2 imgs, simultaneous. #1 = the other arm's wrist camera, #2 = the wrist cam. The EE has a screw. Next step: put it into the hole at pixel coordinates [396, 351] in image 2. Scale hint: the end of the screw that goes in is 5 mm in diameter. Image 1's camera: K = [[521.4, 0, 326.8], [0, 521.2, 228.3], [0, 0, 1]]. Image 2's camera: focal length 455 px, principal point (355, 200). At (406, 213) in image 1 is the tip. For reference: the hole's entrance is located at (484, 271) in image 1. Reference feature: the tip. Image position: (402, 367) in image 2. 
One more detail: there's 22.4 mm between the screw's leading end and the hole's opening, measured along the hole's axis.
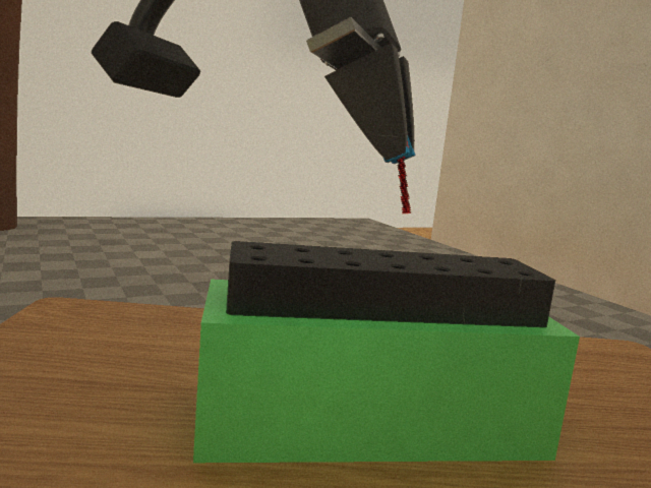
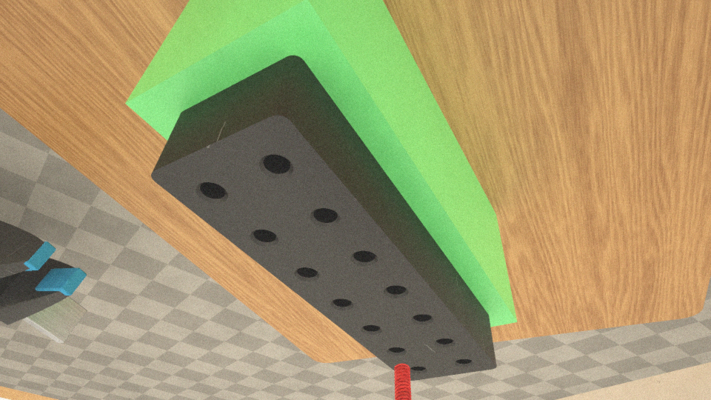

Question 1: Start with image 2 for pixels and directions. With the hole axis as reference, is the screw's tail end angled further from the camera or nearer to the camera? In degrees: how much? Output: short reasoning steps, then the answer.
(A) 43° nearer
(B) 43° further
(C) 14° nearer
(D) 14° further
If it were straight, the screw would be seen about 69° from end-on
It's seen about 55° from end-on
Its tail end leans 69 - 55 = 14° nearer to the camera, so its tip points further from the camera
Final answer: C
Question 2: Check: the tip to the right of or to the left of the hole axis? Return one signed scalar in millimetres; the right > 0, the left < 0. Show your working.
Tip at (402, 367), hole at (396, 351)
Gap along the axis ≈ 22.4 mm
Pushed straight in, it lands at (401, 302)
Its miss has a component of 4.9 px to the right
Scale that way ≈ 2.68 px/mm
Offset = 4.9 / 2.68 = 1.8 mm
Final answer: 1.8
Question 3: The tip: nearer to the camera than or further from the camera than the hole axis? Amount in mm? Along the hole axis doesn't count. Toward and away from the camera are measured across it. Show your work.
Image 2: tip at (402, 367), hole at (396, 351)
Image 1: tip at (406, 213), hole at (484, 271)
Let g be the gap along the axis, d the offset away from image 2's camera, and s the offset to the right in image 2
s ≈ 1.8 mm
In image 2 it looks 4.8 mm out along the axis: 0.92 g + 0.39 d = 4.8
In image 1 it looks -40.9 mm across the axis (right is positive): 1.0 d - 0.03 s = -40.9
Solving: g = 22.5 mm, d = -40.8 mm
Final answer: Nearer, 40.8 mm
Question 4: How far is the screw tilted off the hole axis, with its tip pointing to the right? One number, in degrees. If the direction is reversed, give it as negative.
-1
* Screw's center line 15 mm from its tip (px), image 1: (403, 183)
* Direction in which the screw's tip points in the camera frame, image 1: [0.12, 0.99, 0.10]
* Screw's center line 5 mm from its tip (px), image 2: (402, 382)
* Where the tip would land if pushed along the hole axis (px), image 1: (401, 257)
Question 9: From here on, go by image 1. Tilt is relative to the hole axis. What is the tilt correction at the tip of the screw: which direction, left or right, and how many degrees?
Left, 14°
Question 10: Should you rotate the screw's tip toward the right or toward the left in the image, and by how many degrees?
Toward the left, 14°
